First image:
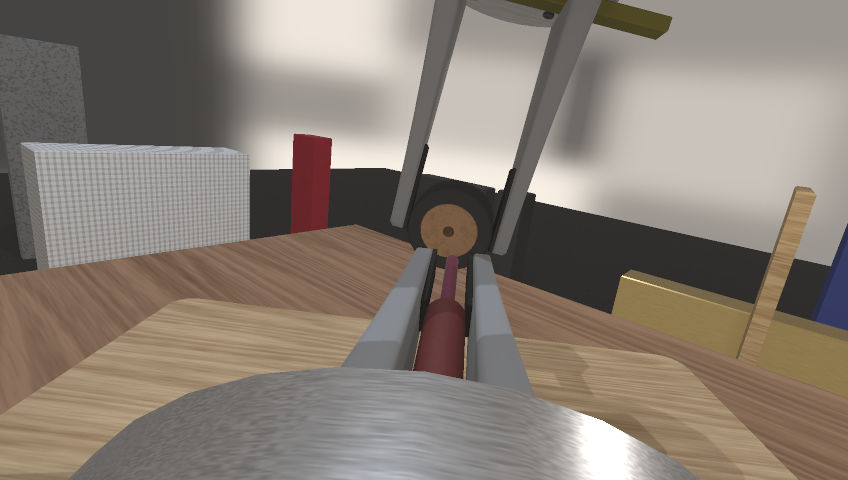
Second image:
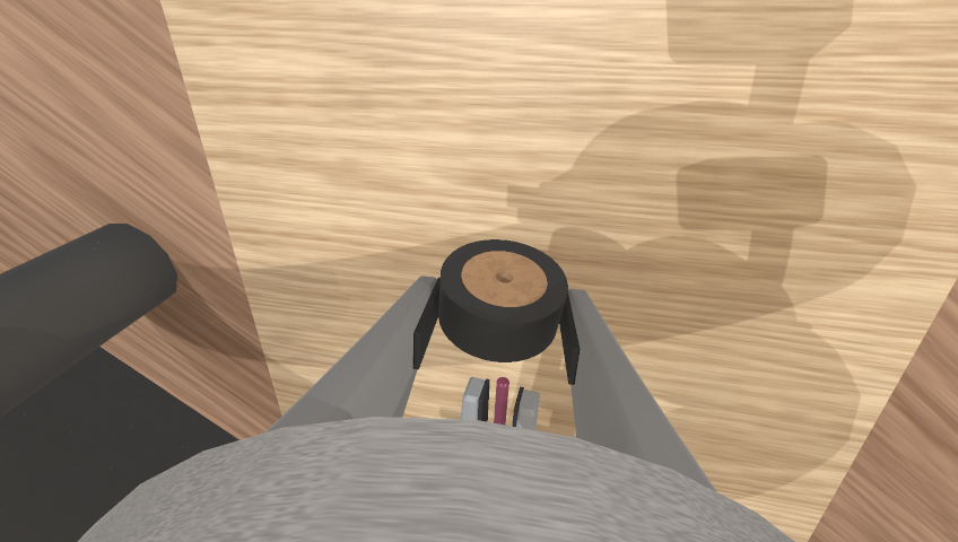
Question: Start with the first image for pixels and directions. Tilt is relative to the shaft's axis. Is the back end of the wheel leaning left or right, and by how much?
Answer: Right, 5°
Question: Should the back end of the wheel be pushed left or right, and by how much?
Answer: Left, 5°
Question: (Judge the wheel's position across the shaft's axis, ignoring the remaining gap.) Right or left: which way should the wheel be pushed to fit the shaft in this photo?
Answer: It should be pushed to the right.
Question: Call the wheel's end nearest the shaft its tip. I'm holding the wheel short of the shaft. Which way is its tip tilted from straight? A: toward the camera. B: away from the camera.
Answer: B
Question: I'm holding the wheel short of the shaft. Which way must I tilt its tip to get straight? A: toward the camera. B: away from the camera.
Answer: A
